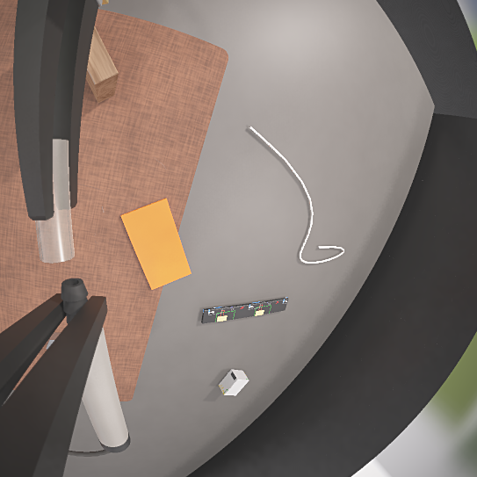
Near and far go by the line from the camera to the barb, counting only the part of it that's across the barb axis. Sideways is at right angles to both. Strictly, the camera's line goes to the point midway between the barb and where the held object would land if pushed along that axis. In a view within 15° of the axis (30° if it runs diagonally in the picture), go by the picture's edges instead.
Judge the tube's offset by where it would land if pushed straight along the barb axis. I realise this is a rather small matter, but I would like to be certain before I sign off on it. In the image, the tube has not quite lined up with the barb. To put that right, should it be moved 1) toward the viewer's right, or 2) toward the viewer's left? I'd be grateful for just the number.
1

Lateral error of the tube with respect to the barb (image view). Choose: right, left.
Left

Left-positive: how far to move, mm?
-4.3 mm
